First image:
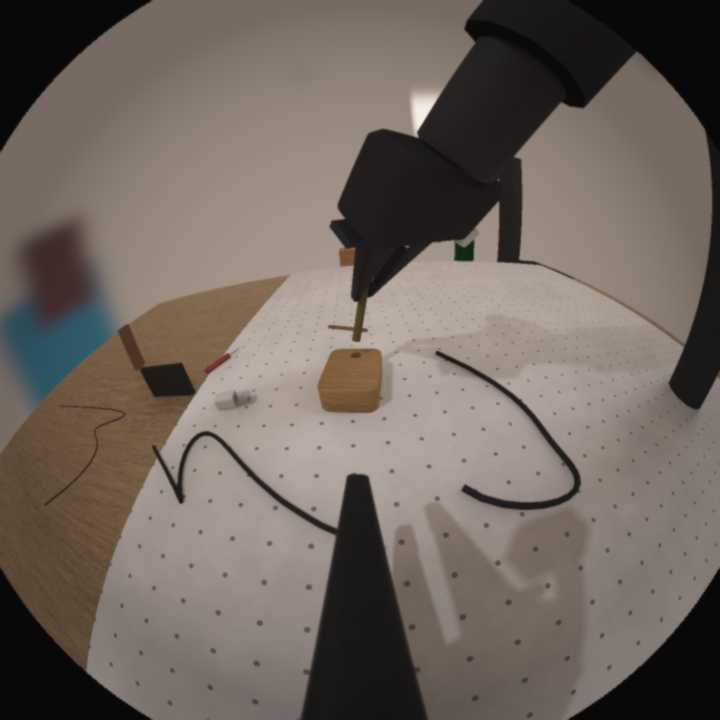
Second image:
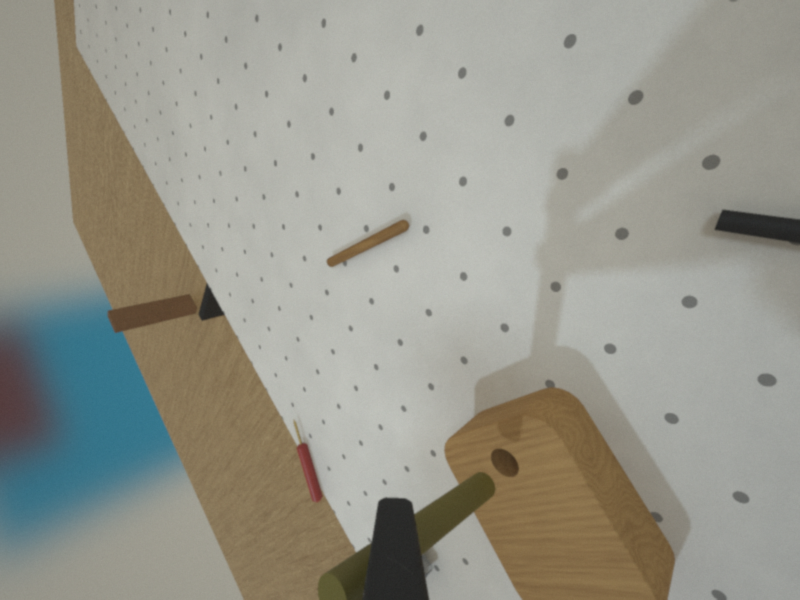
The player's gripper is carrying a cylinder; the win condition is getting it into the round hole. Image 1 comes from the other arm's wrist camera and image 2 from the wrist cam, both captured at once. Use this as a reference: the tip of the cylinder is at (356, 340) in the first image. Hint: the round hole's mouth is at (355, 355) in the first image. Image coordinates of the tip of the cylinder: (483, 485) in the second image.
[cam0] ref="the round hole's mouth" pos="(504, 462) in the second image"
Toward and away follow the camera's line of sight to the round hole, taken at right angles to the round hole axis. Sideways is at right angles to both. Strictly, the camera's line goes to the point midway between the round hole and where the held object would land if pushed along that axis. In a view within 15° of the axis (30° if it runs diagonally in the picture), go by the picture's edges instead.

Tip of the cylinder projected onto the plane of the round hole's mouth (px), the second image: (506, 459)
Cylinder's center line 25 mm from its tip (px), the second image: (441, 516)
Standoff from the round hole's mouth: 15.5 mm
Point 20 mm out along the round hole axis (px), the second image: (474, 497)
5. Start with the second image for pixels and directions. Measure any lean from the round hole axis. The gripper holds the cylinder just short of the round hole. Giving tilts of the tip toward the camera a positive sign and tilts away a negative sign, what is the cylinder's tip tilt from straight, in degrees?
-16°
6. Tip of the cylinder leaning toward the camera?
No
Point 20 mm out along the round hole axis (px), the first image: (354, 337)
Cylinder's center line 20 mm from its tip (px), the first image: (359, 320)
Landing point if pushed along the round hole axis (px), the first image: (357, 354)
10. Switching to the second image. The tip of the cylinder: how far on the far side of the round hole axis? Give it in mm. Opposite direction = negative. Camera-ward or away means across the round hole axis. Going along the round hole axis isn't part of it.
-1.7
